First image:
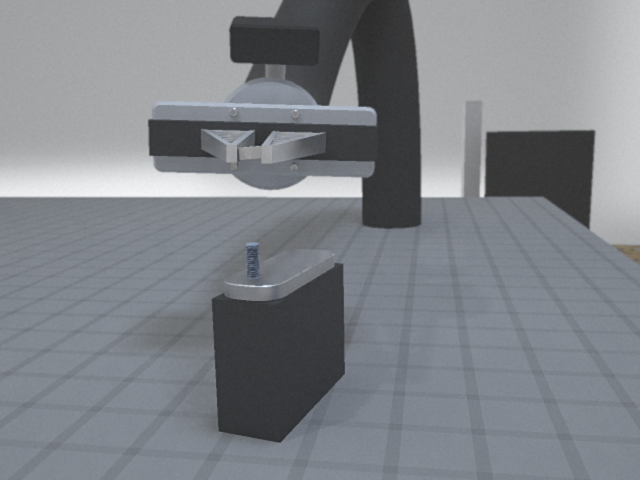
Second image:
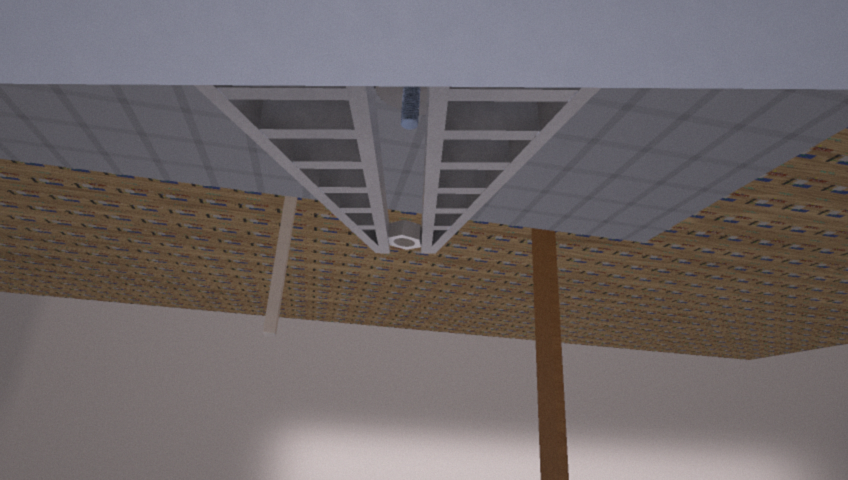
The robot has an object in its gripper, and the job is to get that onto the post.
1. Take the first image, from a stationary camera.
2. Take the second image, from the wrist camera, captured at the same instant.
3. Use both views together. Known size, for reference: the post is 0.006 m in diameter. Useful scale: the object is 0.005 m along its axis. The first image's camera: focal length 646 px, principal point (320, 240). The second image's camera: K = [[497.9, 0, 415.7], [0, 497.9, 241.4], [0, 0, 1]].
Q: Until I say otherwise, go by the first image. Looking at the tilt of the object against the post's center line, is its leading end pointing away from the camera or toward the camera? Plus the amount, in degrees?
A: 2 deg toward

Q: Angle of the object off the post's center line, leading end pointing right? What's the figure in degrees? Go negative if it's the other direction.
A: 3

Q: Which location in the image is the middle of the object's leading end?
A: (251, 159)

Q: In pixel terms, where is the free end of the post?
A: (252, 243)

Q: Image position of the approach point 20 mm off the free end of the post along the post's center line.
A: (250, 197)

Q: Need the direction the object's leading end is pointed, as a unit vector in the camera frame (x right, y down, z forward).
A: [0.08, 0.98, 0.16]

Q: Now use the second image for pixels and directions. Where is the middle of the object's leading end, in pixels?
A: (406, 227)

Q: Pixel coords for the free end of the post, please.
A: (409, 124)

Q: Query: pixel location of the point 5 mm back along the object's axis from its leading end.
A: (404, 242)

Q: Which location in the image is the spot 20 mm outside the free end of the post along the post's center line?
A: (405, 178)

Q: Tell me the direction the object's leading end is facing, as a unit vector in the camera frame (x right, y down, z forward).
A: [0.11, -0.91, 0.39]

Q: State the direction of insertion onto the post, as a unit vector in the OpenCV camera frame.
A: [0.05, -0.93, 0.37]

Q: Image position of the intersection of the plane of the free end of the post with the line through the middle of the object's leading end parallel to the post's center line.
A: (412, 127)

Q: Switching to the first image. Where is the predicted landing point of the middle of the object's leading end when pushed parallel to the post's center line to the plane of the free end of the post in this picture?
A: (254, 244)
